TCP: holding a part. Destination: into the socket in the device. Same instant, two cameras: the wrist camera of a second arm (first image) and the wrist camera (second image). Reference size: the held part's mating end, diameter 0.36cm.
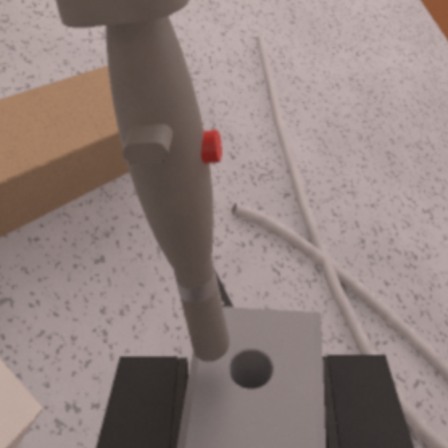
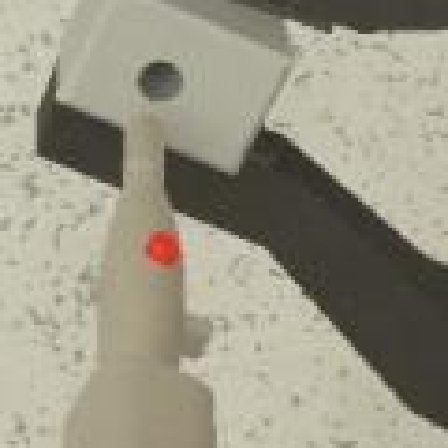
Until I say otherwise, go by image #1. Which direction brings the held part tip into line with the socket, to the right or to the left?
Right
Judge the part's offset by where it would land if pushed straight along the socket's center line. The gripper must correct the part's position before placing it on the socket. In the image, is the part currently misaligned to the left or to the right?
To the left
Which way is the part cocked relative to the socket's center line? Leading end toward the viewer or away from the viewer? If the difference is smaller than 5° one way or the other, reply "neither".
neither
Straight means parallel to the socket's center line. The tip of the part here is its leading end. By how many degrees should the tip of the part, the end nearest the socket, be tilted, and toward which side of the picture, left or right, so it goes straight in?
9° to the left
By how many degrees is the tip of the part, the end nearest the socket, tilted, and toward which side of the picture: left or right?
9° to the right
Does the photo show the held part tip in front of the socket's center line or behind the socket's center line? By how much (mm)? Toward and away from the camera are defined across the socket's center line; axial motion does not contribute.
Behind, 0.2 mm
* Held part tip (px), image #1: x=211, y=345
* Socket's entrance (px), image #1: x=250, y=368
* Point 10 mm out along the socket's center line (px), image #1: x=251, y=282
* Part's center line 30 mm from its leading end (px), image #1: x=147, y=66
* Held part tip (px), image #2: x=145, y=129
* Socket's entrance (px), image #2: x=160, y=82
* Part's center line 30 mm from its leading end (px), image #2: x=139, y=355
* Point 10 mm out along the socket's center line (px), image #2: x=164, y=128
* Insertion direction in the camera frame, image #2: [-0.02, -0.31, 0.95]
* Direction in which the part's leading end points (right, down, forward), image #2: [0.01, -0.46, 0.89]
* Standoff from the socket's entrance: 2.6 mm
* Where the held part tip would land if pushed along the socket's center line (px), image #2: x=144, y=117
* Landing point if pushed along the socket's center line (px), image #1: x=212, y=367
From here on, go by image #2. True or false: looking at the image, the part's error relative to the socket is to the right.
False
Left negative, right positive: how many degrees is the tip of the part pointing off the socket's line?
3°
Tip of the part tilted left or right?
Right
